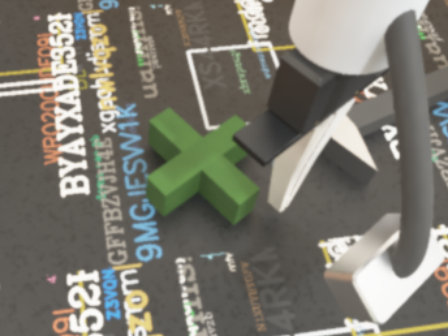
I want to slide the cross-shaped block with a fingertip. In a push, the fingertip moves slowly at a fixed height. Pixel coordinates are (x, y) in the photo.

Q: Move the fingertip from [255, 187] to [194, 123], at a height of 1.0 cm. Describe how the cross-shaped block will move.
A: It slides, and turns counterclockwise by about 50° (seen from above).
